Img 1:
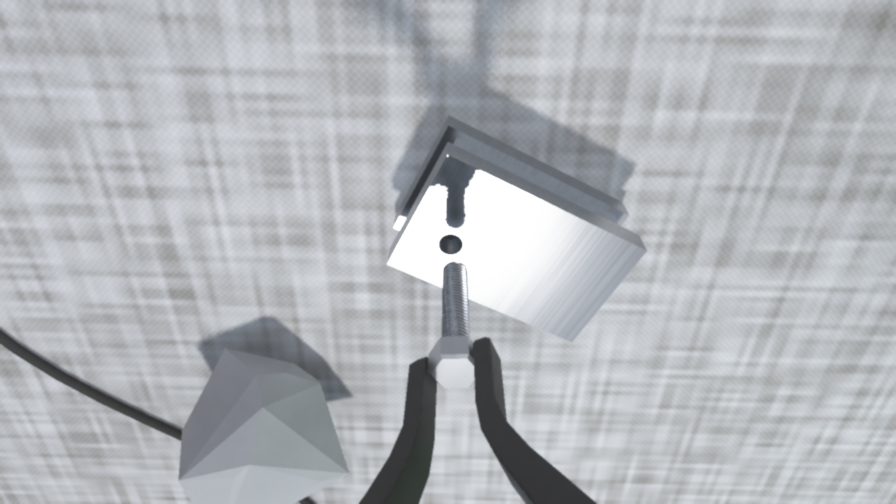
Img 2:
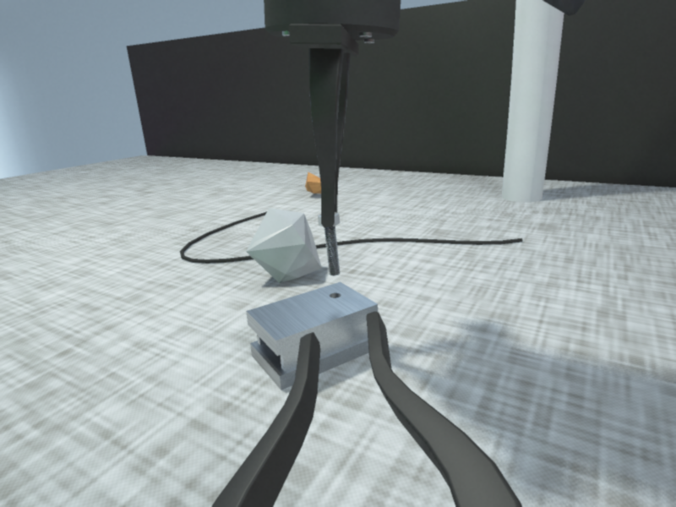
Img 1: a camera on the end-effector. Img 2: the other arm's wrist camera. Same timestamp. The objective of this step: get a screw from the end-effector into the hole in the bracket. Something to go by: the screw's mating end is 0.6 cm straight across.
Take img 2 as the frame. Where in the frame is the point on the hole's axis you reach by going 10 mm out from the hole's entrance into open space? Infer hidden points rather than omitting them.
(334, 278)
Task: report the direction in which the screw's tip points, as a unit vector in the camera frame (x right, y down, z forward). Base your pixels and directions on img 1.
[0.01, -0.59, 0.81]
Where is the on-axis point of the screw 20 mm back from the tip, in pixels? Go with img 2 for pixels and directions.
(330, 237)
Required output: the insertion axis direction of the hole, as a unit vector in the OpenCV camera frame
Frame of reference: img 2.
[0.04, 0.93, 0.35]
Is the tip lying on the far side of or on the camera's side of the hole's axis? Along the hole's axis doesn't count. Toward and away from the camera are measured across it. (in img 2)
Camera's side
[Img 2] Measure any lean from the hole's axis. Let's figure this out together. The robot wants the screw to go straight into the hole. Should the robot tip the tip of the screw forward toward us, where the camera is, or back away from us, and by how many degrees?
Back away from us, 2 degrees.
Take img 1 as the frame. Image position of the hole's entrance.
(450, 244)
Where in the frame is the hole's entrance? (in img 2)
(335, 295)
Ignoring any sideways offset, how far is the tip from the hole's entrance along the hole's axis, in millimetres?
13.1 mm
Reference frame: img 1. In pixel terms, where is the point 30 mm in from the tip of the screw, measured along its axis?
(455, 364)
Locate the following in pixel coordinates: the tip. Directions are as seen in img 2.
(334, 274)
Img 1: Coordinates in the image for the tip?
(455, 270)
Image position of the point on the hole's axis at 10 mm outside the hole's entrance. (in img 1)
(450, 266)
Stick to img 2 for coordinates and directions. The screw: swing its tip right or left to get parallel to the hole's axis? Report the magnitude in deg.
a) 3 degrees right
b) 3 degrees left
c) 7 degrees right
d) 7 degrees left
b
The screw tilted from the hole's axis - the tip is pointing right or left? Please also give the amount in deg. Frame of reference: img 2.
Right, 3 degrees
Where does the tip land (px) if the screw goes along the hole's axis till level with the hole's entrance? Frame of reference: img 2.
(335, 296)
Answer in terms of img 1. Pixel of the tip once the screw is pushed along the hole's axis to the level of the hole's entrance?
(455, 241)
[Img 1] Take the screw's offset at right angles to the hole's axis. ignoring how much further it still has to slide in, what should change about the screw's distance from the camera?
make it farther
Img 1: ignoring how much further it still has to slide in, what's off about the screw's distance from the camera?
it's too close
